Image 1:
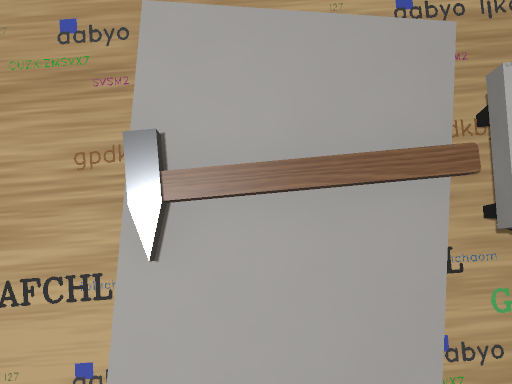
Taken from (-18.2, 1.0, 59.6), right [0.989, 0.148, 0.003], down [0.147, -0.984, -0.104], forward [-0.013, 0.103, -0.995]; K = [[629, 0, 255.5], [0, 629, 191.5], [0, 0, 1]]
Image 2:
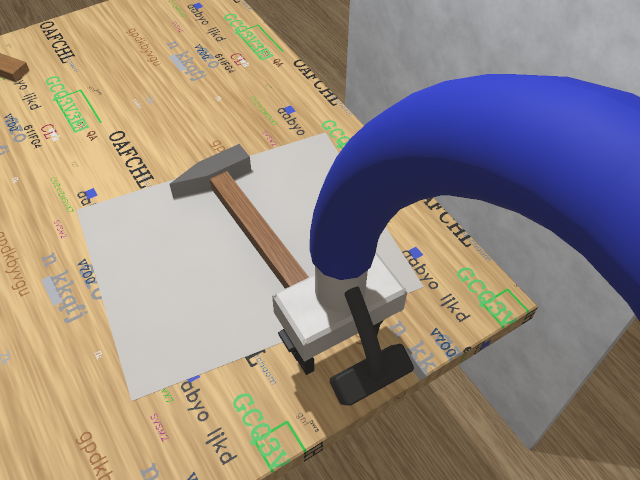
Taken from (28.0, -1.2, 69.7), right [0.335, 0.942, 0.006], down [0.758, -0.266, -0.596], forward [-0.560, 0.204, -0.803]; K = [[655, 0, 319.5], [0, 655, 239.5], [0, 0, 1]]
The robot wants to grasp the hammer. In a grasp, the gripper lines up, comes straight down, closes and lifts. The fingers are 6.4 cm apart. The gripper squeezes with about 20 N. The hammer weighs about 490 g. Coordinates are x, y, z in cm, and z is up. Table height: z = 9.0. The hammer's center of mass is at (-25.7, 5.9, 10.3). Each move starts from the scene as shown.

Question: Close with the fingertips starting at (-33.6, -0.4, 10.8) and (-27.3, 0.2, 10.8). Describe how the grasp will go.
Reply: A finger hits the hammer on the way in.

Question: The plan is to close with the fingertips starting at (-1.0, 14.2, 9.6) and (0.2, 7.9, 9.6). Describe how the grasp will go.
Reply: The fingers miss it, and close on air.
